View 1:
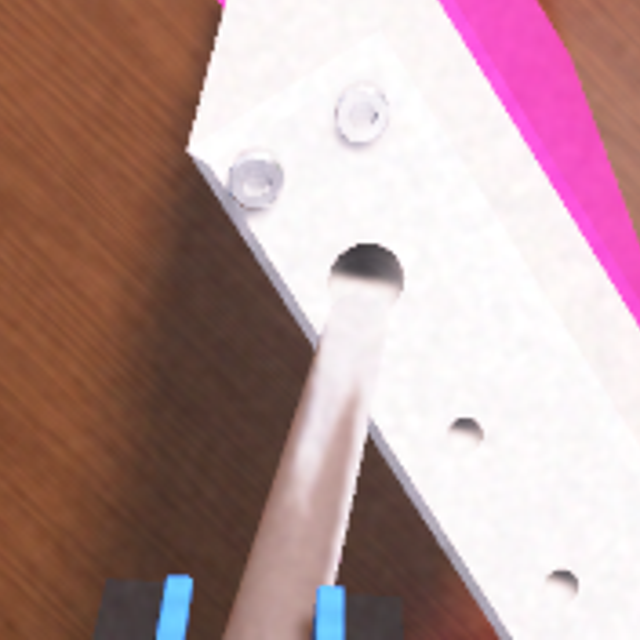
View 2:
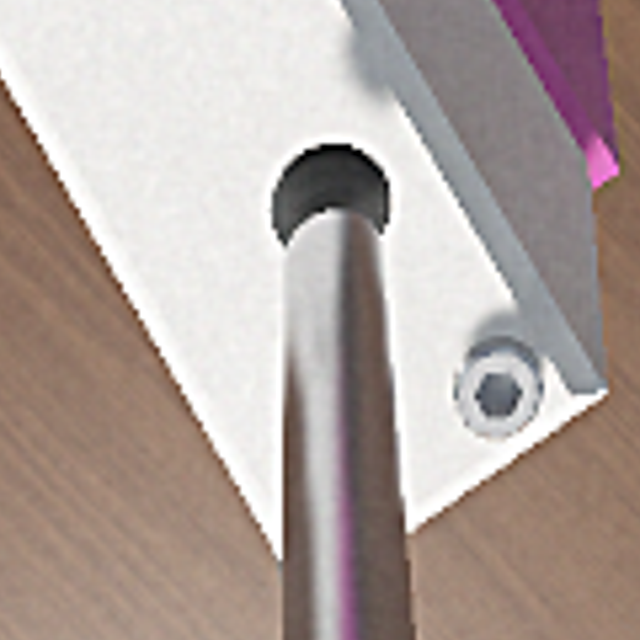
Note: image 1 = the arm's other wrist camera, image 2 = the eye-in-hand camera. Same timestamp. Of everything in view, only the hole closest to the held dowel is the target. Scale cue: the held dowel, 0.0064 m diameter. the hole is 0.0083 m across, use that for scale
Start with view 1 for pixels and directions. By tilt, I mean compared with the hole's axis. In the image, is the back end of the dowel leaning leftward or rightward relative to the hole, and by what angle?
Leftward, 7°
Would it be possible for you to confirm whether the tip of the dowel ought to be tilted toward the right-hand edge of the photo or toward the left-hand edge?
It ought to be tilted toward the left-hand edge.
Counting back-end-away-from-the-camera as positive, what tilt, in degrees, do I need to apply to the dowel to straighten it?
10 degrees
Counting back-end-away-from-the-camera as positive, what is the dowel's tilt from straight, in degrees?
-10 degrees
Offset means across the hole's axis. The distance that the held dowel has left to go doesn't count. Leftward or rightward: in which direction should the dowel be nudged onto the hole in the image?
Rightward
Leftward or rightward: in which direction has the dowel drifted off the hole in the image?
Leftward
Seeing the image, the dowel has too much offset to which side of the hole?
The left
